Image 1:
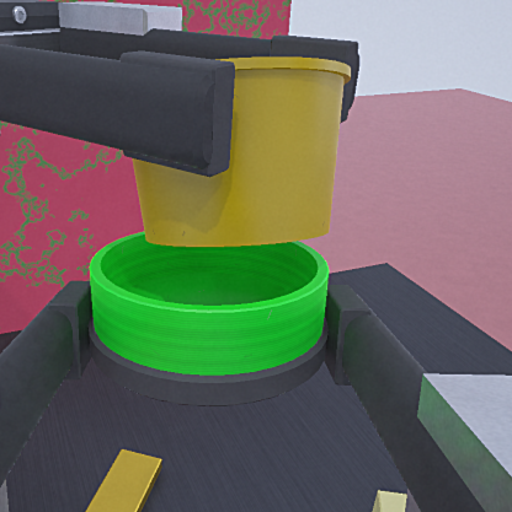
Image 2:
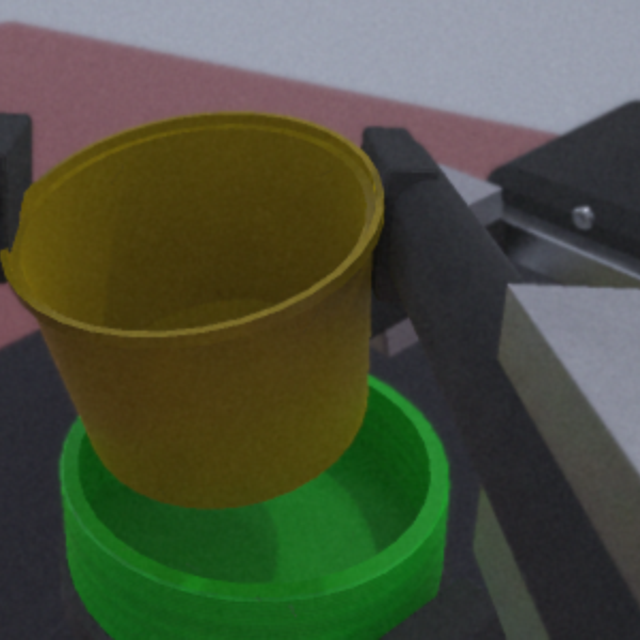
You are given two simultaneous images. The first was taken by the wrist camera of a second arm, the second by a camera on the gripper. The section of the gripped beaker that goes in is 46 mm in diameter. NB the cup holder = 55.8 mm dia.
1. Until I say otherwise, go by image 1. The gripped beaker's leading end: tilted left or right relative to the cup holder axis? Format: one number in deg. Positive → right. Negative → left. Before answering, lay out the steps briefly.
Leading end at x=236, y=234
20 mm back along its center line: x=233, y=153
If it were straight, that would be at x=239, y=154
The difference has a component of 5.6 px left
At about 4.11 px/mm, that's 5.6 / 4.11 = 1.4 mm
Its back end leans asin(1.4 / 20) = 4° that way, so its leading end points right
Answer: 4
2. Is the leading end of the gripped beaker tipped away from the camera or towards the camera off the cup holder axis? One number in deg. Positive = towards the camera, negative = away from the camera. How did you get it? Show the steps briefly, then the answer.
If it were straight, the gripped beaker would be seen about 72° from end-on
It's seen about 84° from end-on
Its back end leans 84 - 72 = 12° away from the camera, so its leading end points towards the camera
Answer: 12
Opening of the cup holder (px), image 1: x=208, y=259
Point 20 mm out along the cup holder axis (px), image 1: x=210, y=183
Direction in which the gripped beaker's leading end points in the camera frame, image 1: [0.05, 0.98, 0.21]
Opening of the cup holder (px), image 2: x=251, y=449
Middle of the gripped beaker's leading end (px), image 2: x=225, y=392
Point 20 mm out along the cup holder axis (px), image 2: x=250, y=341
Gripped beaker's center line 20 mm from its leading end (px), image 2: x=206, y=297
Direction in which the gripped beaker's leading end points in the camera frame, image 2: [0.17, 0.86, 0.48]
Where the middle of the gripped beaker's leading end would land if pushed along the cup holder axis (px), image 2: x=225, y=428
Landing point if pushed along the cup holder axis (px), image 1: x=235, y=259
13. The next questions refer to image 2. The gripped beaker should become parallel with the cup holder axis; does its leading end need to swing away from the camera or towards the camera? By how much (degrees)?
10 degrees towards
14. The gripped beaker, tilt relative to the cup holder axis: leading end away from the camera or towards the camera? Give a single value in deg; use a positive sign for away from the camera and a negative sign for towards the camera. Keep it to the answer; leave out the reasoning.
10
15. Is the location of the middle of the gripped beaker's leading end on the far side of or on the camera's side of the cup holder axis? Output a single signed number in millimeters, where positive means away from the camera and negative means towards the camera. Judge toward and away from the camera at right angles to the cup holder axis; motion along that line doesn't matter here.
5.5
